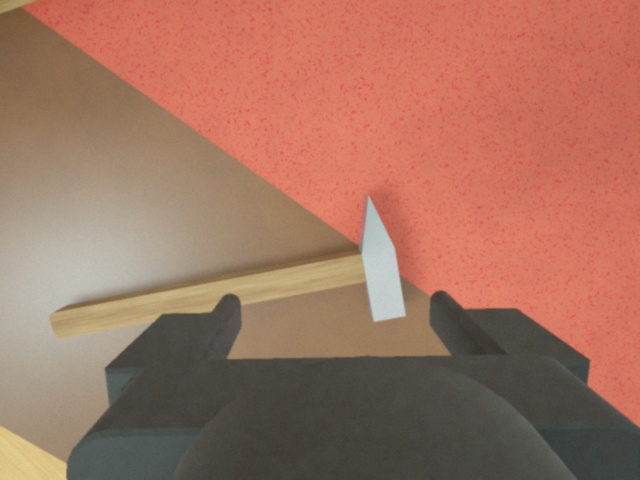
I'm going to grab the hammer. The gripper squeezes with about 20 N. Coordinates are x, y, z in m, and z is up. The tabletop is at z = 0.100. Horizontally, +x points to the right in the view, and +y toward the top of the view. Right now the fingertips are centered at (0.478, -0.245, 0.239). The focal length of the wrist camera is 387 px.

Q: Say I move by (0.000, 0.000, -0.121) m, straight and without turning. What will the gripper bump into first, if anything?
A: The hammer

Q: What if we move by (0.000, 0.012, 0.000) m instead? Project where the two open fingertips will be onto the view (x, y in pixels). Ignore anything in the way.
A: (241, 284) and (429, 281)

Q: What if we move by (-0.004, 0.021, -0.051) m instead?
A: (250, 241) and (396, 239)

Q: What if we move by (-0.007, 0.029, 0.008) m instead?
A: (217, 249) and (419, 246)

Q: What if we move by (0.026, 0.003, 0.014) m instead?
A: (300, 318) and (503, 314)
